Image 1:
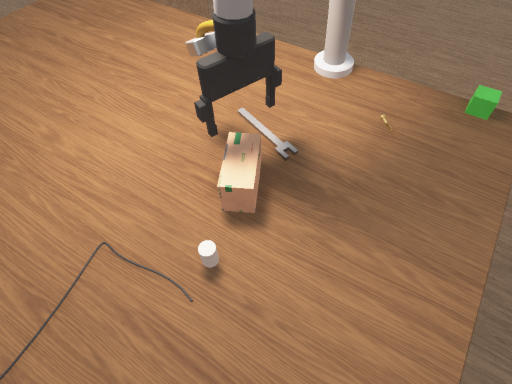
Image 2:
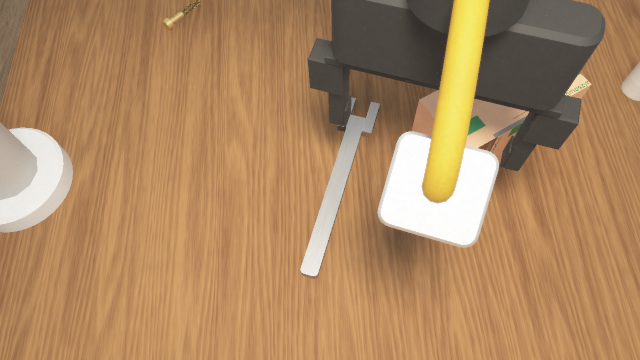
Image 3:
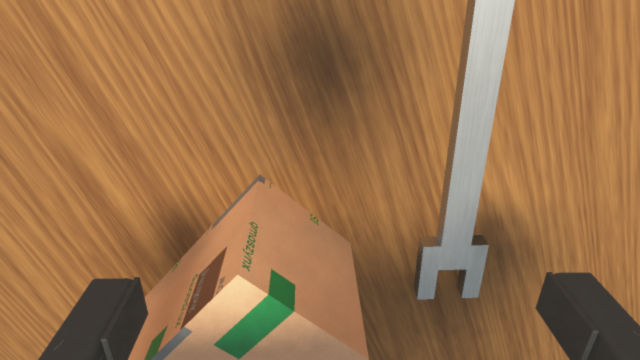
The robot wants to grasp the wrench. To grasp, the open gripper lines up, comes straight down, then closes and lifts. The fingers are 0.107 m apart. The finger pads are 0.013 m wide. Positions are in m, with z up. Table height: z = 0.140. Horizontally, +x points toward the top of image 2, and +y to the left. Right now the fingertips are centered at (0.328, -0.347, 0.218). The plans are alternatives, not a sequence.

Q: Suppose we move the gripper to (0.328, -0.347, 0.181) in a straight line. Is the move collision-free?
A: Yes.

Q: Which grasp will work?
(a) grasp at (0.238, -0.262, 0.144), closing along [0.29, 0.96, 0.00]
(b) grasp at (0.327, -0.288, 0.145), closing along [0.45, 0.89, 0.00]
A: (b)

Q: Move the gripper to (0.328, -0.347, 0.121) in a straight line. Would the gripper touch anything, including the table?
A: Yes.

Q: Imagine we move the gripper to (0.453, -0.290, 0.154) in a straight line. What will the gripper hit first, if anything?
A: The box

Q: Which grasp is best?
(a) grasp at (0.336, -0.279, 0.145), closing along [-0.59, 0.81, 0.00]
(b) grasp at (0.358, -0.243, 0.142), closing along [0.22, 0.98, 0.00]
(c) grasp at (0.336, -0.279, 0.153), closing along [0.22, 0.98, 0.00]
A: (a)

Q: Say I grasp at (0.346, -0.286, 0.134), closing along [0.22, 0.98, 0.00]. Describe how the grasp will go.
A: A finger hits the table on the way in.

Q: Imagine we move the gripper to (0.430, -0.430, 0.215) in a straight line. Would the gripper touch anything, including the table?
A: No.
